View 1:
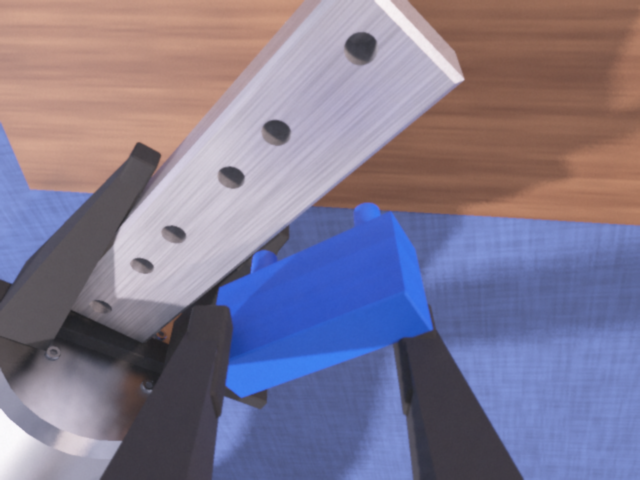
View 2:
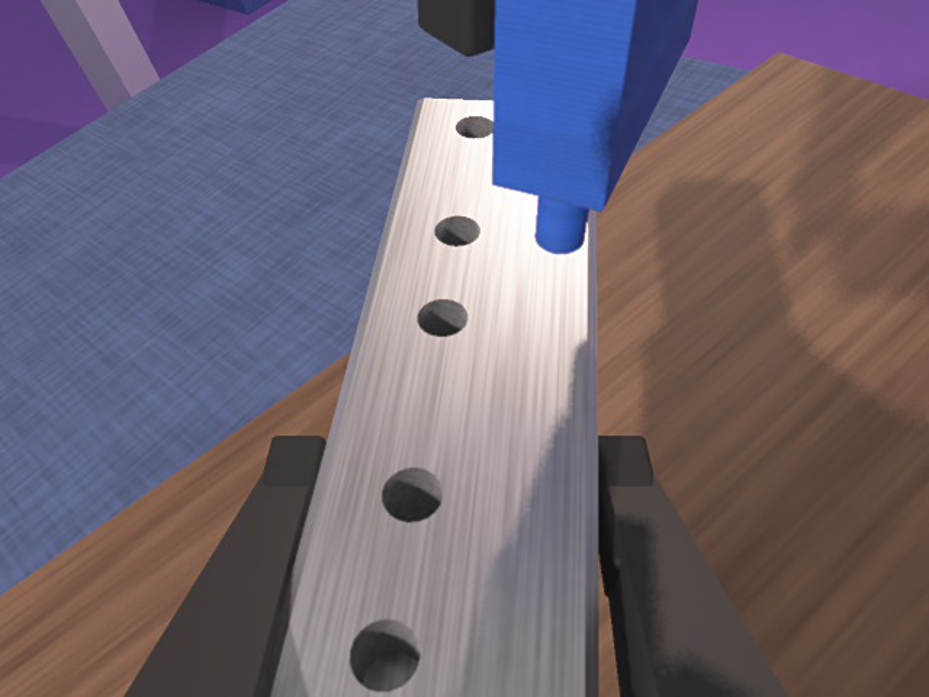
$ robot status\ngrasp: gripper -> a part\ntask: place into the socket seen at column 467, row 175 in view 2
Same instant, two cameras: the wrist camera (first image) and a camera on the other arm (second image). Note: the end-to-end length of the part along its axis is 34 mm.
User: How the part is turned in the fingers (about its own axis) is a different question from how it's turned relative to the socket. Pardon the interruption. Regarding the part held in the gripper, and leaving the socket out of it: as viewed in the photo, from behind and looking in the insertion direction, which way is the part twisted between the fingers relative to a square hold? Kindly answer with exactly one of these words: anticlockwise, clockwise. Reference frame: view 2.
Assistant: anticlockwise
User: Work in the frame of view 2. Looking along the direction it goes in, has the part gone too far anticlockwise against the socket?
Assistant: No
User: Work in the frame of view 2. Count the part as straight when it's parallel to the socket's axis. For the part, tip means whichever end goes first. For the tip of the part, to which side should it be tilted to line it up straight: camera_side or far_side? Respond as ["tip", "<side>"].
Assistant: ["tip", "far_side"]
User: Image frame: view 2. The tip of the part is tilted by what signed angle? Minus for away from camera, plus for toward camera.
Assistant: +4°
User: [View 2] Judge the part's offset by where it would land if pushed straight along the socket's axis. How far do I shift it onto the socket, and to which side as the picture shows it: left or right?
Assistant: 19.0 mm to the left
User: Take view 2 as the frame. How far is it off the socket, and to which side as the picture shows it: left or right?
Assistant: 19.0 mm to the right
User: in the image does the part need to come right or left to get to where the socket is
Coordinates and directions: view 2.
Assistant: left
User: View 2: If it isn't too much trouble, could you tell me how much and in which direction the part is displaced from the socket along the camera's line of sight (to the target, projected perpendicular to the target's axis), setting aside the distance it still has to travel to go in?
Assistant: 21.8 mm toward the camera
